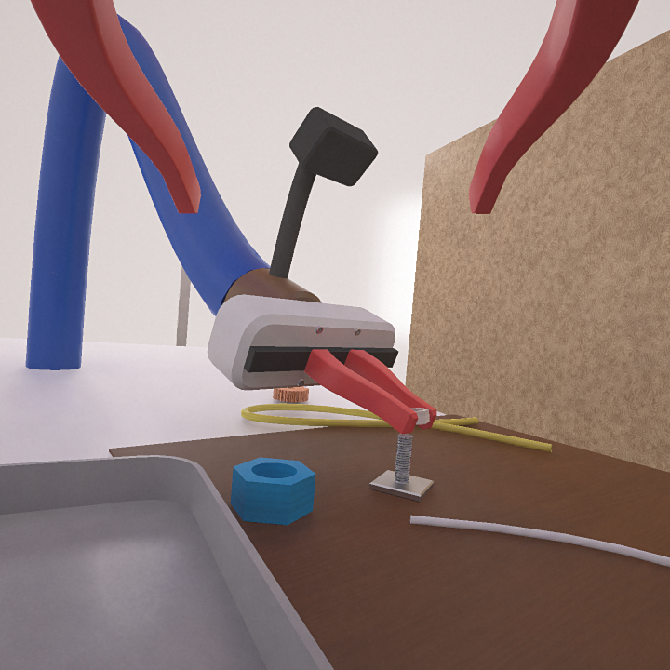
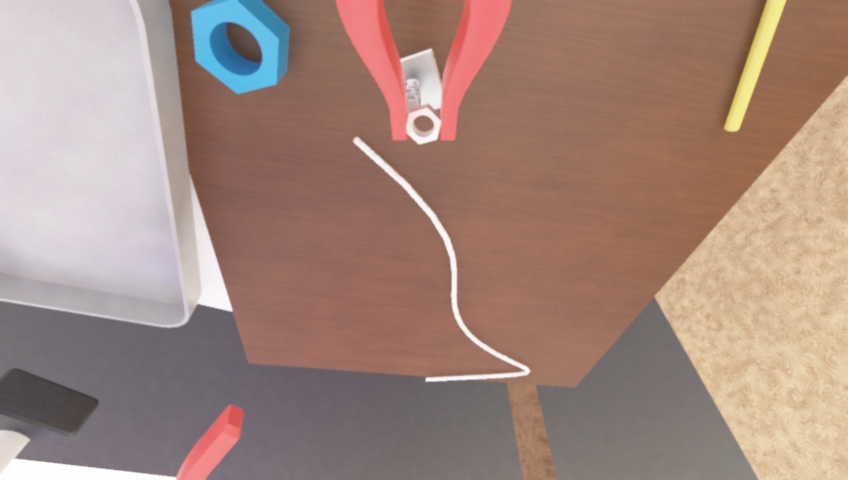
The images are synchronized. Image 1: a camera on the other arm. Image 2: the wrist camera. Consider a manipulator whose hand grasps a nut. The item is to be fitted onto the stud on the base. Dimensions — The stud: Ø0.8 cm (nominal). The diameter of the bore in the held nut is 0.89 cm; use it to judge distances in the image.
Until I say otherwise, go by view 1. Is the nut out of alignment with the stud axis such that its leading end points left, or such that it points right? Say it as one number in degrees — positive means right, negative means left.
+9

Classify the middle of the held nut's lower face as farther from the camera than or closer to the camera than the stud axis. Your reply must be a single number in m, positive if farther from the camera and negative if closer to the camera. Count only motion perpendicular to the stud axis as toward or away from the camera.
+0.0032

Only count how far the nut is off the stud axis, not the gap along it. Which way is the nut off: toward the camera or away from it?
Away from the camera, 3.2 mm.
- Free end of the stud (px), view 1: (405, 435)
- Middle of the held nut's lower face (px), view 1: (415, 422)
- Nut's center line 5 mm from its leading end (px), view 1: (415, 413)
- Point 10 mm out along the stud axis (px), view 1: (407, 416)
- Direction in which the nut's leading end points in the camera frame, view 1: [0.06, 1.00, -0.01]
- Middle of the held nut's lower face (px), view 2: (424, 121)
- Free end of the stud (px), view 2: (411, 109)
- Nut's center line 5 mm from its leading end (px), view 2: (423, 125)
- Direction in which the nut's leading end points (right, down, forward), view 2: [0.07, -0.57, 0.82]
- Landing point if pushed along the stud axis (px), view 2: (424, 114)
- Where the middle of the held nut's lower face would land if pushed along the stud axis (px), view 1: (414, 434)

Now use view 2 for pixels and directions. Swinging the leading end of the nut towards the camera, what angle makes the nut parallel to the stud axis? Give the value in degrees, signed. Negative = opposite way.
+8

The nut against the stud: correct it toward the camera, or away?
toward the camera

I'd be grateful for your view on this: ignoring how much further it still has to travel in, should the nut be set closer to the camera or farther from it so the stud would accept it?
closer
